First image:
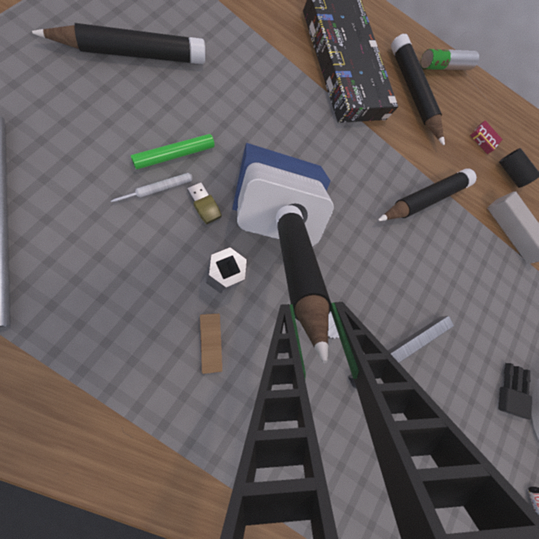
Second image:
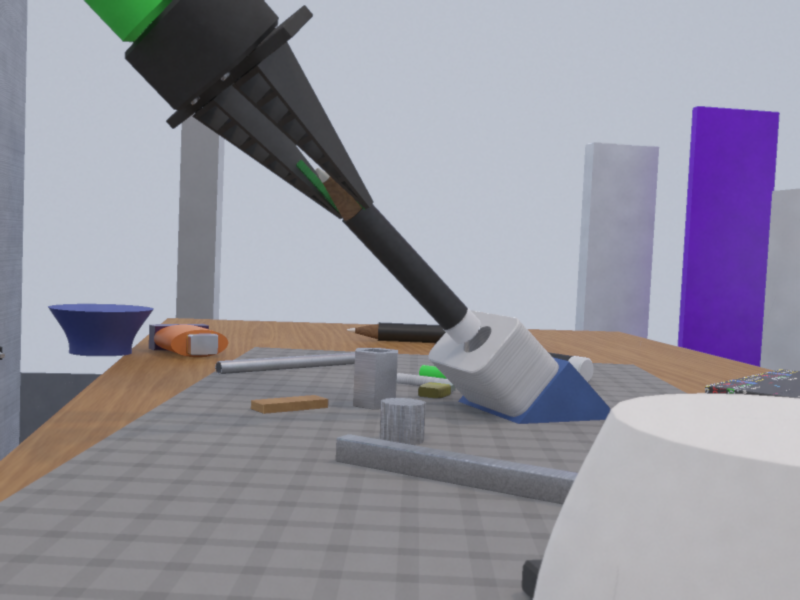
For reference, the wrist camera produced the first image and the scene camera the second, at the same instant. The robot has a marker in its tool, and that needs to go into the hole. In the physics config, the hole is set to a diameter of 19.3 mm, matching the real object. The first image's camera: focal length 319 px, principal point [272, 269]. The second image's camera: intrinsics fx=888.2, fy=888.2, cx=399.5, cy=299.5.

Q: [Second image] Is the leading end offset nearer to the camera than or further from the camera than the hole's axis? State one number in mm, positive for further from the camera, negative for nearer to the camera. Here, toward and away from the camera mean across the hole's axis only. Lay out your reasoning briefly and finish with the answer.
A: The second image: leading end at [468, 333], hole at [477, 339]
The first image: leading end at [288, 216], hole at [294, 216]
Let g be the gap along the axis, d the offset away from the second image's camera, and s the offset to the right in the second image
s ≈ -1.1 mm
In the second image it looks 5.5 mm out along the axis: 0.9 g + 0.43 d = 5.5
In the first image it looks -0.7 mm out along the axis: 0.45 g - 0.7 d - 0.56 s = -0.7
Solving: g = 4.0 mm, d = 4.4 mm
Final answer: 4.4
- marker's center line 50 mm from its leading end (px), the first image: [298, 256]
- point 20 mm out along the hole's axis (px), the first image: [298, 229]
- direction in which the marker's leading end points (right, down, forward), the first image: [-0.07, -0.57, 0.82]
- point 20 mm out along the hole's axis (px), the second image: [454, 314]
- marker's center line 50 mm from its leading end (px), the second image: [409, 269]
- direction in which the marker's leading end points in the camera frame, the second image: [0.65, 0.68, 0.34]
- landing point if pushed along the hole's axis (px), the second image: [473, 337]
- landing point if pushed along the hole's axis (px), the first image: [288, 214]
